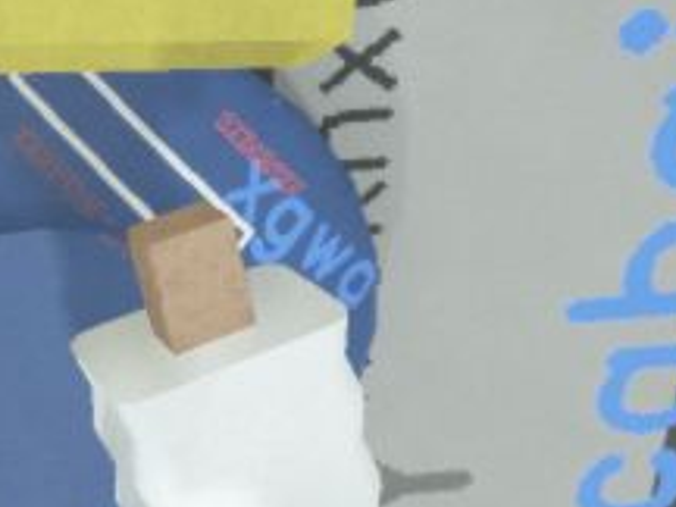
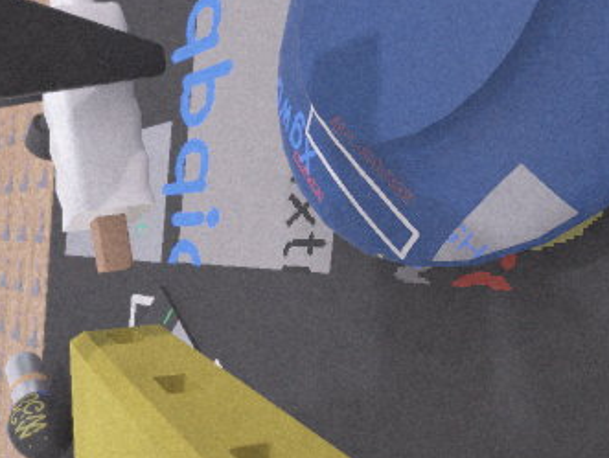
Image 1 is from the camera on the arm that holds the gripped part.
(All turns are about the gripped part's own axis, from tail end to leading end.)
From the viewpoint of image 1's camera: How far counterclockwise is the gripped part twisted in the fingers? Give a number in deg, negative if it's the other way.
19

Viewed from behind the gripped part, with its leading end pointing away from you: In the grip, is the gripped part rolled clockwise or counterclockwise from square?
clockwise
